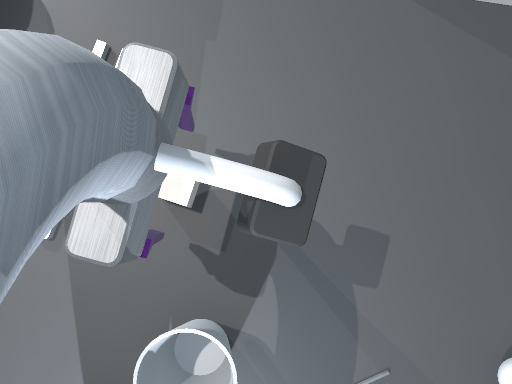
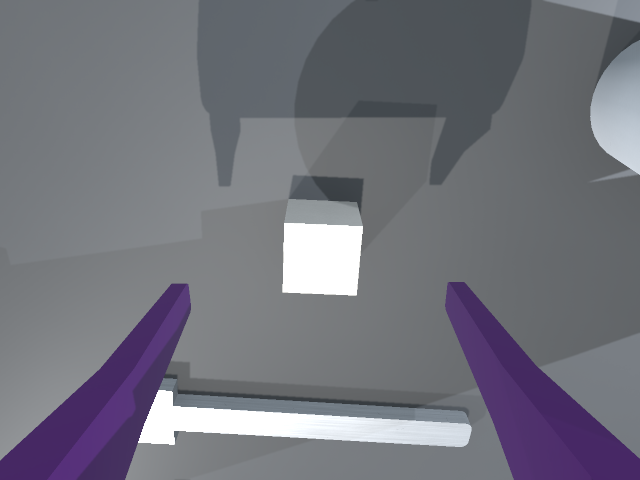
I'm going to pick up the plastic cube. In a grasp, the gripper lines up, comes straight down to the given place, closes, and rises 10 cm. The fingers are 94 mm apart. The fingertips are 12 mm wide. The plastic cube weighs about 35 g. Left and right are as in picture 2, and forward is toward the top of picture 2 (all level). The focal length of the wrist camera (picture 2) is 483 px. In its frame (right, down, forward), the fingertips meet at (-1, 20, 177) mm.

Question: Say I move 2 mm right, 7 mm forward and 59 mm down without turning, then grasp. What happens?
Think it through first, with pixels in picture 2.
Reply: Open fingertips: (222, 222) and (421, 221)
Their height above the table: 15 mm
Way in: clear.
The fingers overlap it by 19 mm from their tips.
Width at the pads: 34 mm
Once gripped, the pads press on it head-on.
Weight: about 35 g
Center of mass: (321, 245), 13 mm horizontally from the middle of where it's gripped
The pads can hold that.
Answer: It's held firmly, and lifts cleanly.

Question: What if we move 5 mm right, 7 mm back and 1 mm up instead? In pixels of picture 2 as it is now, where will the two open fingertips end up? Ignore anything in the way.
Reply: (204, 315) and (458, 313)

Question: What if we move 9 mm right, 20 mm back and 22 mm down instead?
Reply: (228, 311) and (450, 310)

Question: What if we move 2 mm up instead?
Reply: (187, 298) and (446, 297)

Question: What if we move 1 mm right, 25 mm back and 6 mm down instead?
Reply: (201, 342) and (437, 340)
